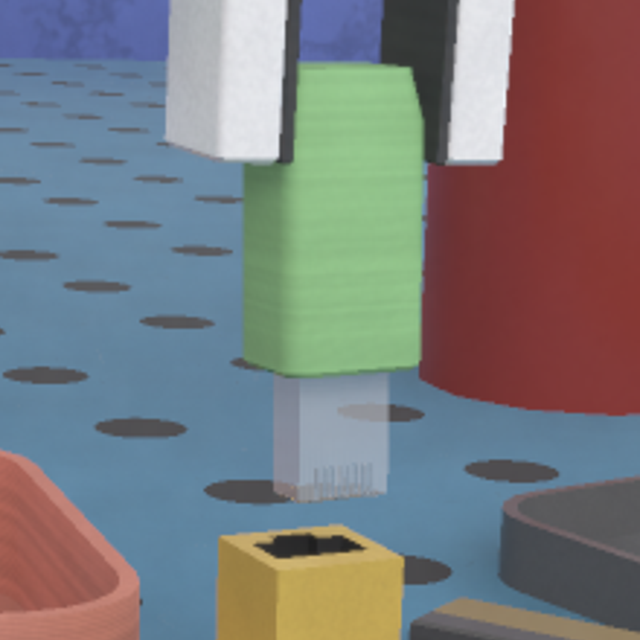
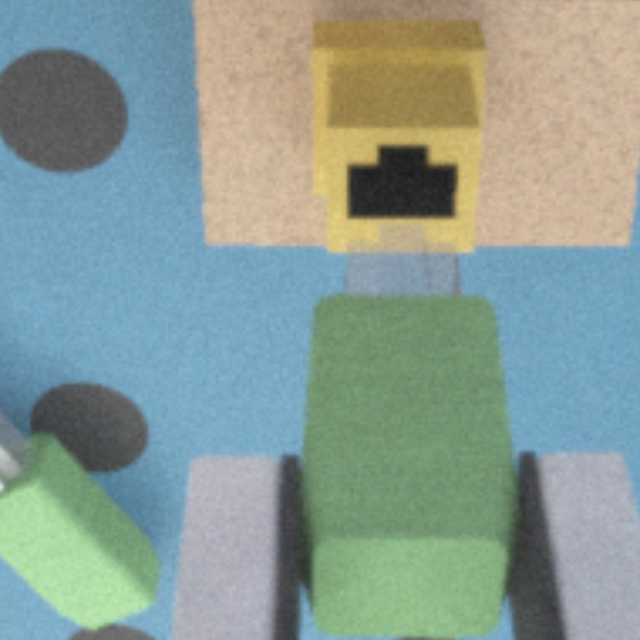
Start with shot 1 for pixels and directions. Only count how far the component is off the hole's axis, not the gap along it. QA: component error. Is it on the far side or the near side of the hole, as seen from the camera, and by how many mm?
Near side, 4 mm

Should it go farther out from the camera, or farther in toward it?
Farther out from the camera, 4 mm.

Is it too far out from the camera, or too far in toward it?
Too far in toward the camera, 4 mm.

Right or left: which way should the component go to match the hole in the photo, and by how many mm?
Left, 2 mm

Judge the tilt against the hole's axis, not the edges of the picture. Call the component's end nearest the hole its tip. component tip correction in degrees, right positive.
-1.7

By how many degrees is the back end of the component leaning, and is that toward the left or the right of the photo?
1.7°, toward the left.
